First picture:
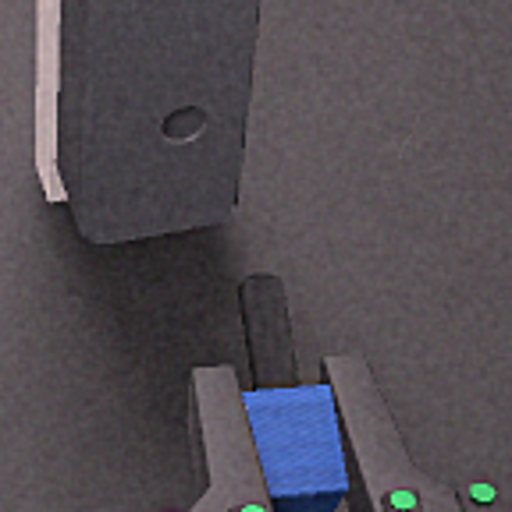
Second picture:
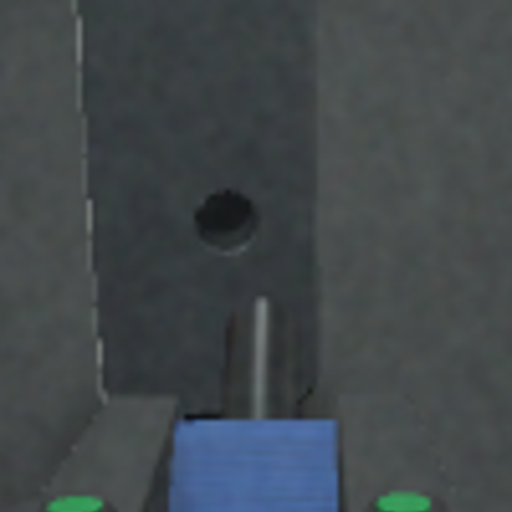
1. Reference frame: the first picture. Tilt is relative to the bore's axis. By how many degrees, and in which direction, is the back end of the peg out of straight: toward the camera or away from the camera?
16°, away from the camera

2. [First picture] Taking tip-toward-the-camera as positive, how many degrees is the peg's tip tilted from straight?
16 degrees

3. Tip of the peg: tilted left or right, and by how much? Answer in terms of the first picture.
Right by 14°
